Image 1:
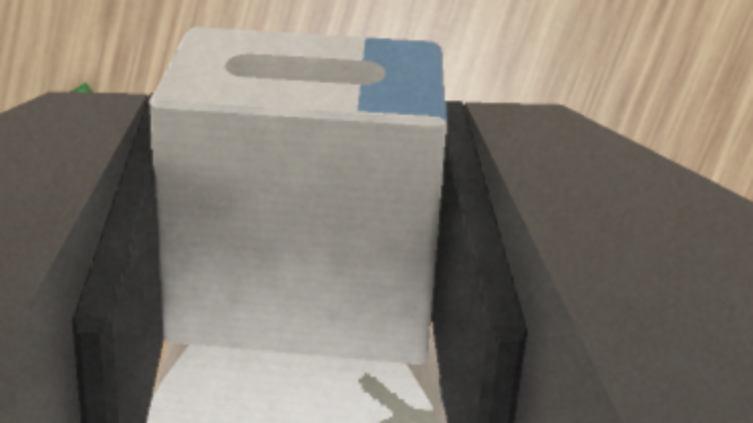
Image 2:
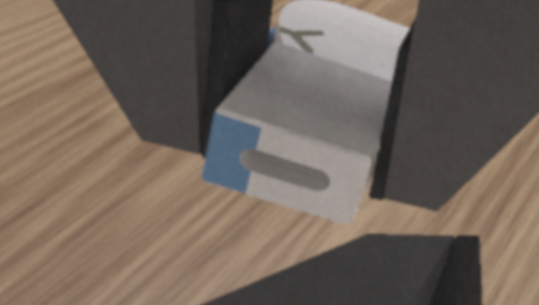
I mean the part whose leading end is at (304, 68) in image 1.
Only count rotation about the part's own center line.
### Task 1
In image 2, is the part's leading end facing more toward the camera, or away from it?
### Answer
toward
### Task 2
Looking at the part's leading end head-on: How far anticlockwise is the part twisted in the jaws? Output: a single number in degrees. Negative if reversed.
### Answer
-5
